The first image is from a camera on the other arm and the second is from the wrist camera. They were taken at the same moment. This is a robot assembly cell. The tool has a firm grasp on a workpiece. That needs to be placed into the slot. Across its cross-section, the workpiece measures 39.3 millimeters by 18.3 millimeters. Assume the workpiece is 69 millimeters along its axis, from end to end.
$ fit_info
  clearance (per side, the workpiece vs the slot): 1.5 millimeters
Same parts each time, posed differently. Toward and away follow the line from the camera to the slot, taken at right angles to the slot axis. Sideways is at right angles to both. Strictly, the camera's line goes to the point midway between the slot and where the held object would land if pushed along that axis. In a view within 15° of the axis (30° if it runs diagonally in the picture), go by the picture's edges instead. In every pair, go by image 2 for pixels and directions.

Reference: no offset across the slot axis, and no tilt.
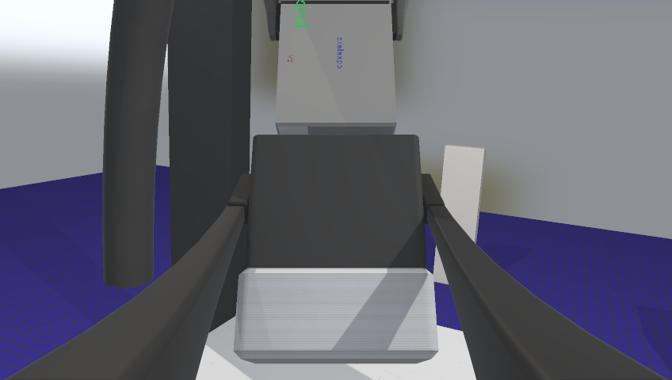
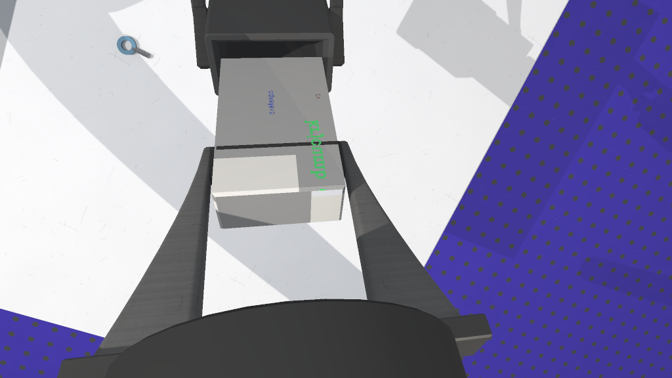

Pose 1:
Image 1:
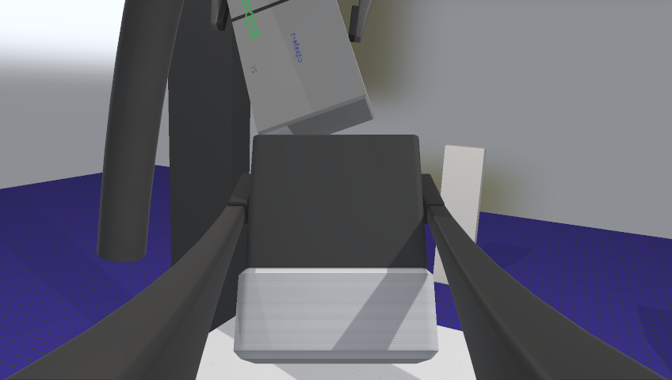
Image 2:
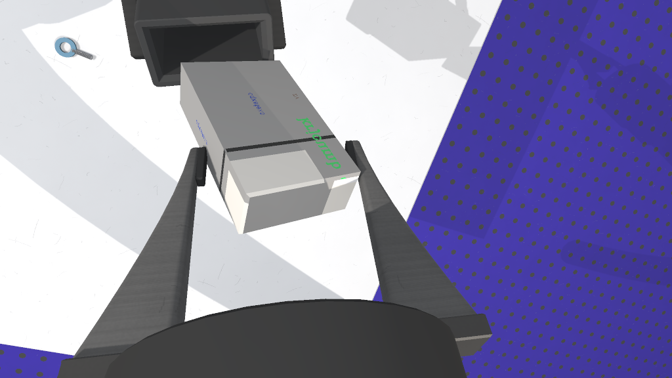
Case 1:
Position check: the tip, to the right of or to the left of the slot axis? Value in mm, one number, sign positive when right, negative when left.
6

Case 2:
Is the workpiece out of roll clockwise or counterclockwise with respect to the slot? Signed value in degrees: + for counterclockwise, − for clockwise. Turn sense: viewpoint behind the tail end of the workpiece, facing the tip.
-13.2

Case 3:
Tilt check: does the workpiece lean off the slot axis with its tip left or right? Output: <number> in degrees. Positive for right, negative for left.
-14.5
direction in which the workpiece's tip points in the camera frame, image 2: [-0.47, -0.70, 0.54]

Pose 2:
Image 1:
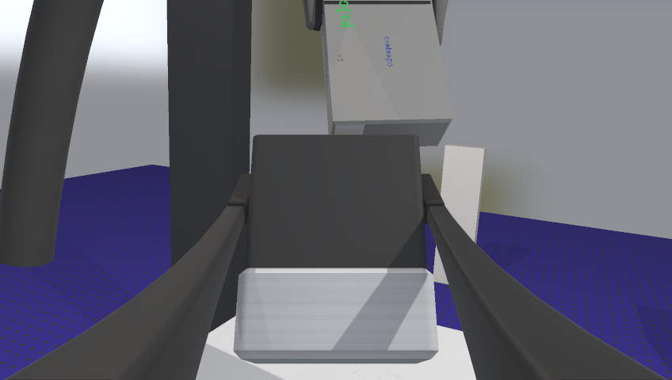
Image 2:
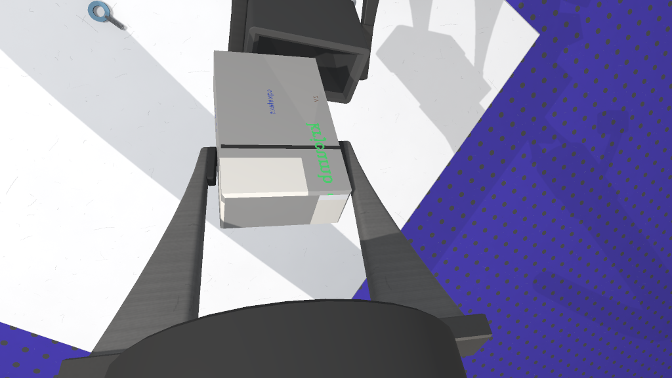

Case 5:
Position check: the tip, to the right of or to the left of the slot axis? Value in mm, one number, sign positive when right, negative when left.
-17

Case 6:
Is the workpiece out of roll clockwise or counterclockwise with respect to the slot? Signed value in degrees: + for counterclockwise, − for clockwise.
4.1

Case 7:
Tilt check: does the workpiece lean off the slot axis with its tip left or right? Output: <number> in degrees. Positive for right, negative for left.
-3.3
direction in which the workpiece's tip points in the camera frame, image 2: [-0.21, -0.79, 0.58]

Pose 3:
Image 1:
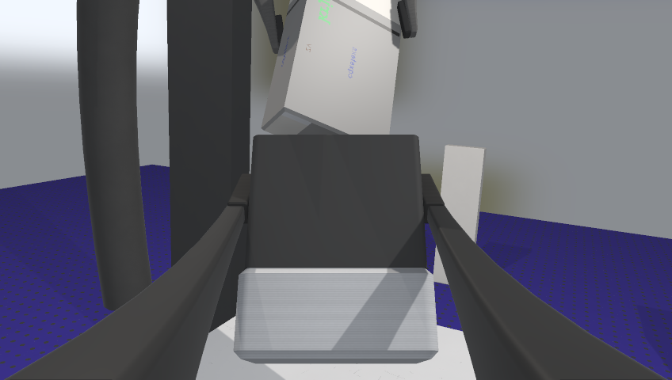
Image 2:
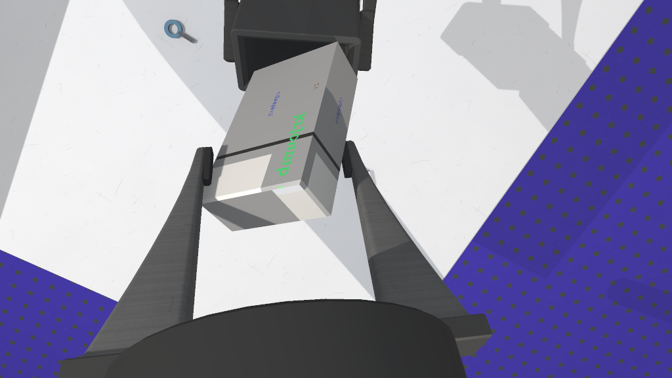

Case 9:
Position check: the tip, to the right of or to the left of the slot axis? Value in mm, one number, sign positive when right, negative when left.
4

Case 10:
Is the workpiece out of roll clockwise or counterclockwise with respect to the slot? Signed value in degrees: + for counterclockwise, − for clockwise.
30.8

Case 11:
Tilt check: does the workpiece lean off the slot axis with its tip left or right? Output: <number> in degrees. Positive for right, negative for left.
8.0
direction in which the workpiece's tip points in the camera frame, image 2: [0.15, -0.78, 0.61]

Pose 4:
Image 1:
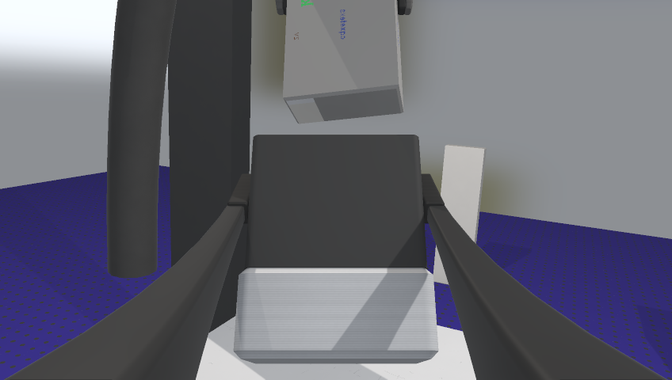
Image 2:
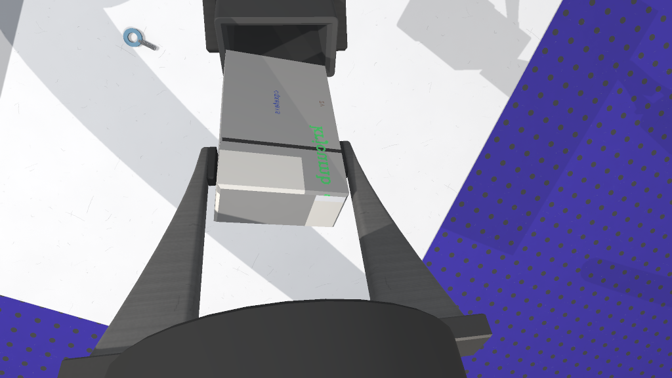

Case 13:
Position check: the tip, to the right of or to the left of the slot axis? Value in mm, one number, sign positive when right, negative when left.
-3

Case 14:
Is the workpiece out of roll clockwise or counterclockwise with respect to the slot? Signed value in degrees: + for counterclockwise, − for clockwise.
-12.0

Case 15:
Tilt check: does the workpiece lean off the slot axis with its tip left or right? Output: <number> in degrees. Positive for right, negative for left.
0.0
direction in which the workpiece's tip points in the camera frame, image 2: [-0.14, -0.77, 0.63]

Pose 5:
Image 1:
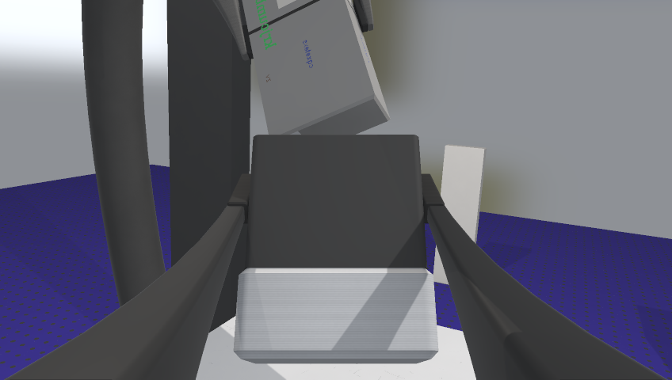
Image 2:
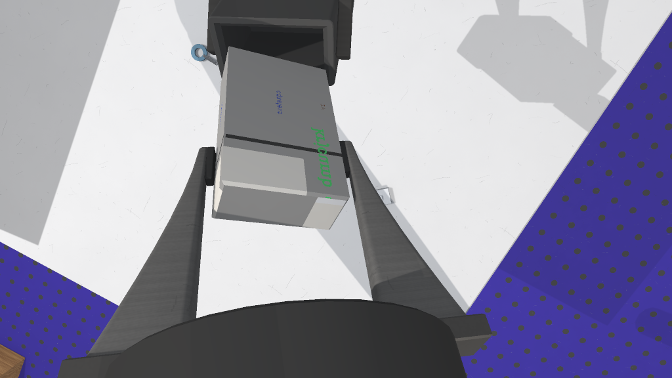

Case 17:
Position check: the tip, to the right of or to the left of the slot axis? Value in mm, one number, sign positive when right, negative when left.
3

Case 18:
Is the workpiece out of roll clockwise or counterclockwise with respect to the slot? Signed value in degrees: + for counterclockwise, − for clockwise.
-21.8

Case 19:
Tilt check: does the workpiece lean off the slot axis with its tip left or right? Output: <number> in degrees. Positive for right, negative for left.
-13.6
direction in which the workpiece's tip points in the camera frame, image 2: [-0.14, -0.77, 0.63]
